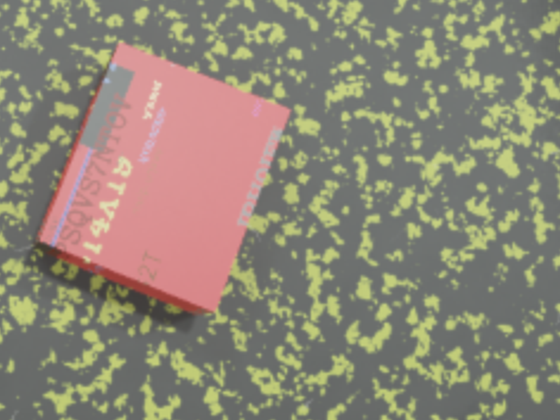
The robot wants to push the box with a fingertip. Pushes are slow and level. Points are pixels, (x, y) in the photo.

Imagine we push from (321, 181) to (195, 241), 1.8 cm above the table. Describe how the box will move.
It slides, and turns clockwise by about 20° (seen from above).
